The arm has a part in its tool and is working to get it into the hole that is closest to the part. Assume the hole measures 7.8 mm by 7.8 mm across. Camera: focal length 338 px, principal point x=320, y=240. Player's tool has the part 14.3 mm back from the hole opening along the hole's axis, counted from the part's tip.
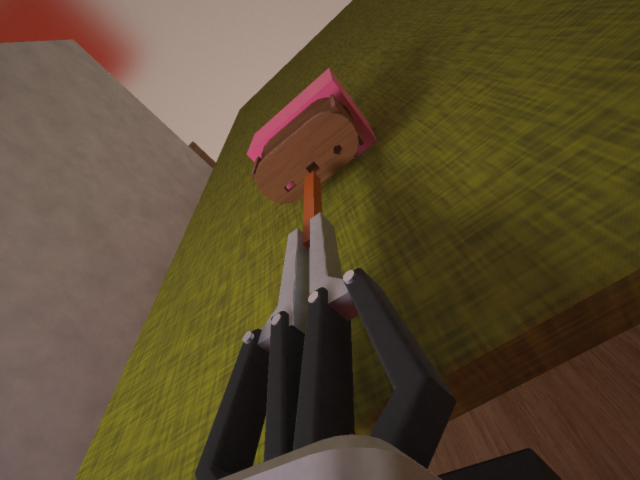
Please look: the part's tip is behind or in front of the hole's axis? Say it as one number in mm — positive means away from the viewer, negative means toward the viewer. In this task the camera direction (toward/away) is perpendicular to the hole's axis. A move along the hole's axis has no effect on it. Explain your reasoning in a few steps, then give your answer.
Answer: Tip at x=312, y=178, hole at x=313, y=168
Gap along the axis ≈ 14.3 mm
Pushed straight in, it lands at x=312, y=169
Its miss has a component of 0.4 px away from the viewer
Scale that way ≈ 1.34 px/mm
Offset = 0.4 / 1.34 = 0.3 mm
So: 0.3
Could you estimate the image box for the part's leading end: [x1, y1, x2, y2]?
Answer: [304, 170, 320, 185]
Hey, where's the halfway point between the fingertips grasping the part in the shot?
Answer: x=311, y=230
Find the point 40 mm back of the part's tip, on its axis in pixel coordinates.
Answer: x=312, y=209
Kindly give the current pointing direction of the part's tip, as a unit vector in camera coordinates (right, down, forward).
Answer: [-0.02, -0.59, 0.81]
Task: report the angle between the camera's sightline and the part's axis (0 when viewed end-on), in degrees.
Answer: 26°
